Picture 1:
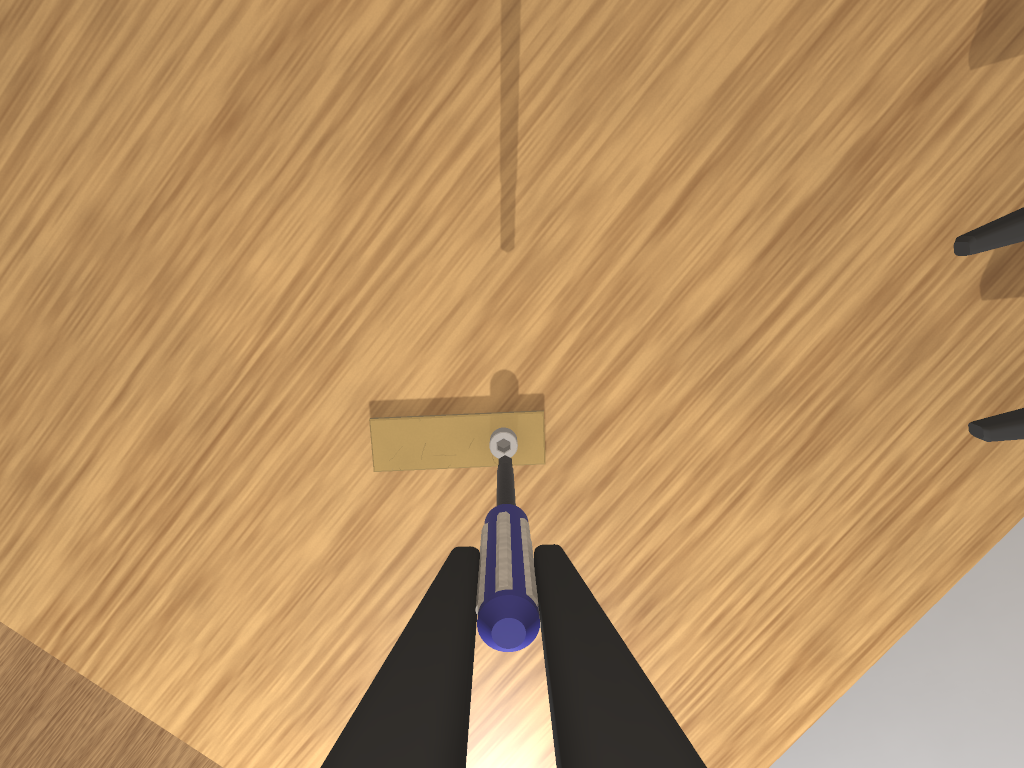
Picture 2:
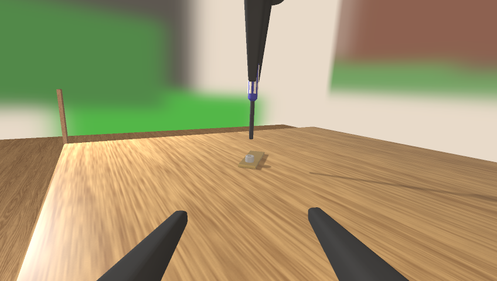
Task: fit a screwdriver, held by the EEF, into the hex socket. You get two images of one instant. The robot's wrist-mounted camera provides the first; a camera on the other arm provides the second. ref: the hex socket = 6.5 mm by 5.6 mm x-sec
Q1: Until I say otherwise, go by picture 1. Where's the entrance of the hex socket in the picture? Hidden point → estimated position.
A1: x=503, y=445
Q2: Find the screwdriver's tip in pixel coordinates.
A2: x=505, y=462
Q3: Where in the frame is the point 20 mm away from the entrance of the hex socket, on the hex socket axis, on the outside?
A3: x=503, y=459
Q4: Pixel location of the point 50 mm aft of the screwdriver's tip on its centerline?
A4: x=506, y=515
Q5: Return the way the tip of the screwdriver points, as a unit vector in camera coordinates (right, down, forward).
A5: [-0.02, -0.17, 0.98]
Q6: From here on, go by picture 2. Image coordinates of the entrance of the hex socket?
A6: x=249, y=155
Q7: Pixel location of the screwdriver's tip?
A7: x=251, y=138
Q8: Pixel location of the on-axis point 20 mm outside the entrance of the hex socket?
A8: x=250, y=142
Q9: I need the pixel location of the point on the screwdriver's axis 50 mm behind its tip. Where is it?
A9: x=252, y=103
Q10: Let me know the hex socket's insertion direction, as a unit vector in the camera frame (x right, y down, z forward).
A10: [-0.06, 0.97, 0.22]
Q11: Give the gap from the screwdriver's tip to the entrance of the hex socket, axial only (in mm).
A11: 25.0 mm
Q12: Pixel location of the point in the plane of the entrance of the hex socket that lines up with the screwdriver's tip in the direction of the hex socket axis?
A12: x=250, y=155
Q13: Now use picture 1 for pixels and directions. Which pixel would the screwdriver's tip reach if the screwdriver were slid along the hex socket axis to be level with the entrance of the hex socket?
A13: x=504, y=444
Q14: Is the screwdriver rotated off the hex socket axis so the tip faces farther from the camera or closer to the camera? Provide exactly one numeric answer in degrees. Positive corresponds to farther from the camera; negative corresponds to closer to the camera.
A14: -1
